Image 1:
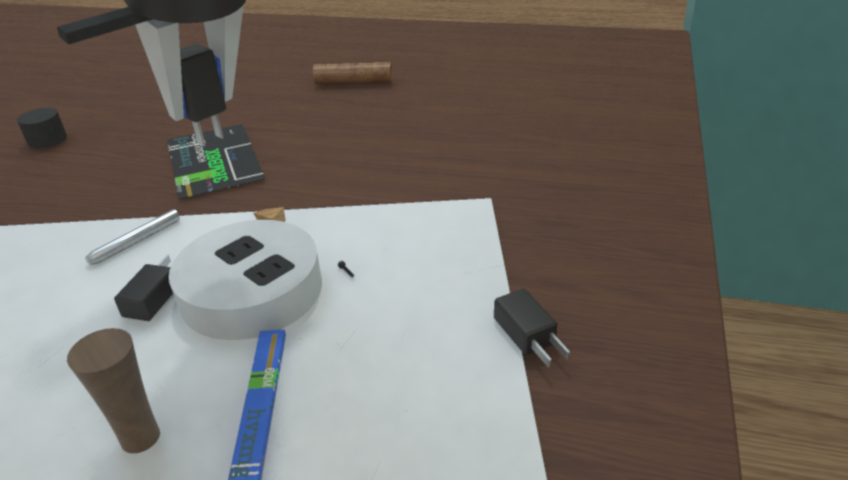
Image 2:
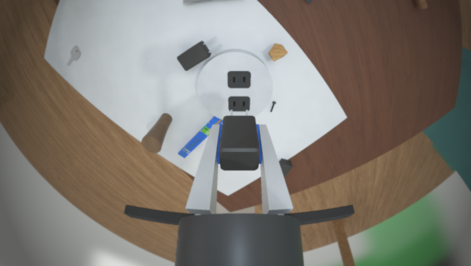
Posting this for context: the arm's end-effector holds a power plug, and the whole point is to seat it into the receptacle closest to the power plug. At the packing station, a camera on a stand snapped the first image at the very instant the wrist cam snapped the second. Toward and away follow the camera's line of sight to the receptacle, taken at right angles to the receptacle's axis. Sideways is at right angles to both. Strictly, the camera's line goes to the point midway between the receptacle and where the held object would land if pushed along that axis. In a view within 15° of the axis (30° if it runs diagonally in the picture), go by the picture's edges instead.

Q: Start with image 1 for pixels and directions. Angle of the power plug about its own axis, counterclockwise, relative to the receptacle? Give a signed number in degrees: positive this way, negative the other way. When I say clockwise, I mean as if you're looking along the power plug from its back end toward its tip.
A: 0
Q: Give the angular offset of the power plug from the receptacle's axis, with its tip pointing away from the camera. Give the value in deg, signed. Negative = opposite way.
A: 0
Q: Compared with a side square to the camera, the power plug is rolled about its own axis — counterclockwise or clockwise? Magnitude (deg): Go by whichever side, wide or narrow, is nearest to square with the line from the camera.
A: counterclockwise, 26°
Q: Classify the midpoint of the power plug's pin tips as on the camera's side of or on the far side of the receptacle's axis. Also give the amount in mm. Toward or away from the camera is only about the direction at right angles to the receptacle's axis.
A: far side, 0.2 mm
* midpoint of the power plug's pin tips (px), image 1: (210, 140)
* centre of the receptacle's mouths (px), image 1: (239, 249)
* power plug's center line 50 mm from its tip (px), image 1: (190, 62)
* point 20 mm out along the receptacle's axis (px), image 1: (233, 225)
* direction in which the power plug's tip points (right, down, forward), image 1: [0.05, 0.81, 0.59]
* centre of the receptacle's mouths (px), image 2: (239, 79)
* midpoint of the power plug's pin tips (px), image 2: (239, 113)
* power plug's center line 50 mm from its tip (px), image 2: (239, 153)
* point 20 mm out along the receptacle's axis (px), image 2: (239, 85)
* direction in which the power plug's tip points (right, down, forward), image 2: [0.00, -0.58, 0.81]
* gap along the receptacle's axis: 83.8 mm
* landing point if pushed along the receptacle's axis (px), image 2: (239, 79)
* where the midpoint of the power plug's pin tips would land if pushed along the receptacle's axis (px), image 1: (239, 249)
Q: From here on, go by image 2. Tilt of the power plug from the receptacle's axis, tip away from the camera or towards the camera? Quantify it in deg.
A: 0°
